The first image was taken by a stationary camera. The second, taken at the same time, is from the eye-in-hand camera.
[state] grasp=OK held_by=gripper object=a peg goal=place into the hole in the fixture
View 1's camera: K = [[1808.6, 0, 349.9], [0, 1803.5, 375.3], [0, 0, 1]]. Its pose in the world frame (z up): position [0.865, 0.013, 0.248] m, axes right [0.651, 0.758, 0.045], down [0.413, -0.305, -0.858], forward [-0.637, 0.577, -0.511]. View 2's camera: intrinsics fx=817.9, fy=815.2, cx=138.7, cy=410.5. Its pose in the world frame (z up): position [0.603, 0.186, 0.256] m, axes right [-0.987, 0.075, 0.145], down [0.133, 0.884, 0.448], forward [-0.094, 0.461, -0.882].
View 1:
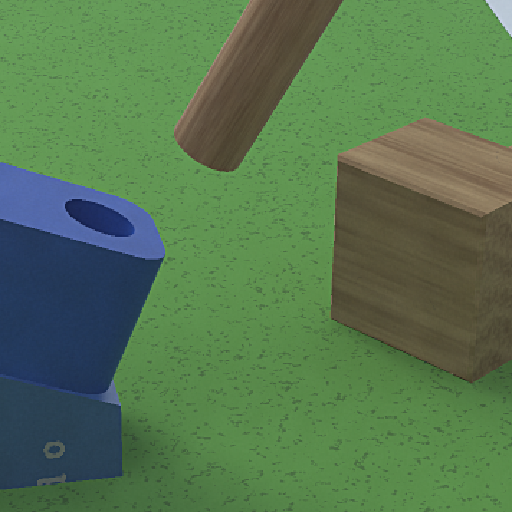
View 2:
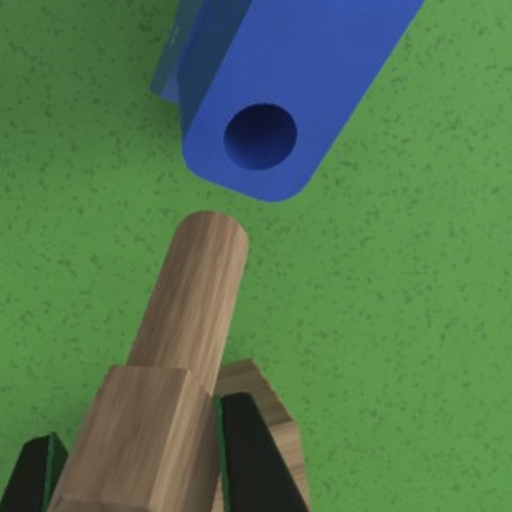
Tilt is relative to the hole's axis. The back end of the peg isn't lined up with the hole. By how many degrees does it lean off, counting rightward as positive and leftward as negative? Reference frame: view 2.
-13°
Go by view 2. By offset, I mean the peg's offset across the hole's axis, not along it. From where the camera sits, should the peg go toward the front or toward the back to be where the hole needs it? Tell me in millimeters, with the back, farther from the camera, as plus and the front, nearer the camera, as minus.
-7.7 mm
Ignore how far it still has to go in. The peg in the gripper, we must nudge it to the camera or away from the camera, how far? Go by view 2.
To the camera, 7.7 mm.
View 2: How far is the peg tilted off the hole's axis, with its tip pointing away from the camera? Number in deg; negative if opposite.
5
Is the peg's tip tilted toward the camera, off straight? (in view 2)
No.
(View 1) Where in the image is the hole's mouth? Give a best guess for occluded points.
(99, 217)
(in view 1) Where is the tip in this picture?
(207, 146)
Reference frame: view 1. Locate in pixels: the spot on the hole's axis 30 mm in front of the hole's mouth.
(146, 101)
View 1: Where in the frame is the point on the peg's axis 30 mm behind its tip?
(271, 41)
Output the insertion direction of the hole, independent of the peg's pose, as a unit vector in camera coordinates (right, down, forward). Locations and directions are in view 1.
[-0.40, 0.83, 0.38]
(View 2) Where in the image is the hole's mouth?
(260, 138)
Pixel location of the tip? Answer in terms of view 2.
(210, 243)
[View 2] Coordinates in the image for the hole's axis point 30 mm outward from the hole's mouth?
(275, 211)
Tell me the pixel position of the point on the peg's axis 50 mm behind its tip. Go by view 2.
(162, 398)
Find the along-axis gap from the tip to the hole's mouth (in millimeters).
26.6 mm
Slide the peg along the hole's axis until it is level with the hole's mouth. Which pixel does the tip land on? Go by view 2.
(203, 178)
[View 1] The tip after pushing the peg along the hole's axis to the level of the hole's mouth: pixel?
(164, 248)
